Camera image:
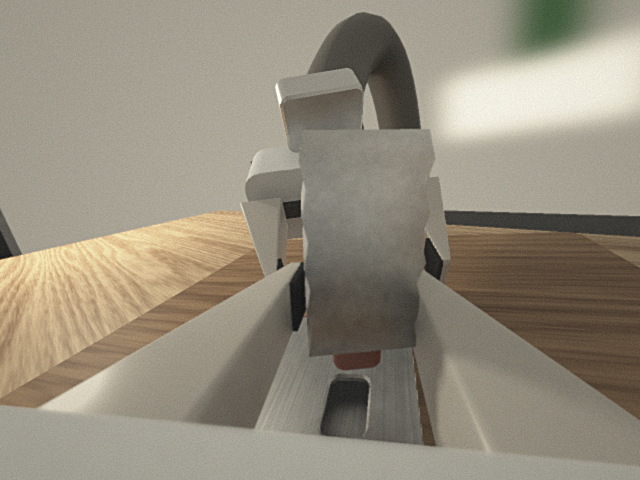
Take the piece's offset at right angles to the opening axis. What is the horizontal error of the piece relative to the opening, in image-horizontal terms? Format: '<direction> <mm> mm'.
right 4.9 mm
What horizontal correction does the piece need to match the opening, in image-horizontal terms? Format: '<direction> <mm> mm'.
left 4.9 mm
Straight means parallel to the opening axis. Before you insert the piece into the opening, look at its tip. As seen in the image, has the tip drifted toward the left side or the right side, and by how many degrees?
The left side, 6 degrees
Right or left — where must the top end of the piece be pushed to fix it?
It must be pushed to the left.
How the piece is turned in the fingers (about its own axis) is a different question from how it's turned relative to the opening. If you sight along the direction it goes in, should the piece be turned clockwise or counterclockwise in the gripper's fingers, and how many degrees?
Clockwise, 13 degrees
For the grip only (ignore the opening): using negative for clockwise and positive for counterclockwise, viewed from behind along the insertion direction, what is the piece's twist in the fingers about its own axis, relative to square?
13°
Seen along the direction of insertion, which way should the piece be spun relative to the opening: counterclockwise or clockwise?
It should be spun clockwise.
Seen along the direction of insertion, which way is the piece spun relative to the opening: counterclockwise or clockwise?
It's spun counterclockwise.
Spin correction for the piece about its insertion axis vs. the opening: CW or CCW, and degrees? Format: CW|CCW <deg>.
CW 17
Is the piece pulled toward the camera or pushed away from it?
pulled
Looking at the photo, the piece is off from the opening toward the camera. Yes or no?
Yes
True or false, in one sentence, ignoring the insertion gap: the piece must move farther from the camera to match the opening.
True, it must move farther from the camera.
